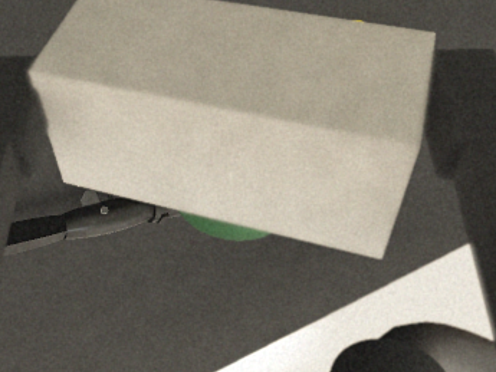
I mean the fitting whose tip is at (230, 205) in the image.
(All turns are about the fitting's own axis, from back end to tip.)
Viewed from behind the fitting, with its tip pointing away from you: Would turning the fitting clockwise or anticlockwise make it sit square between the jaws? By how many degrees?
16° anticlockwise
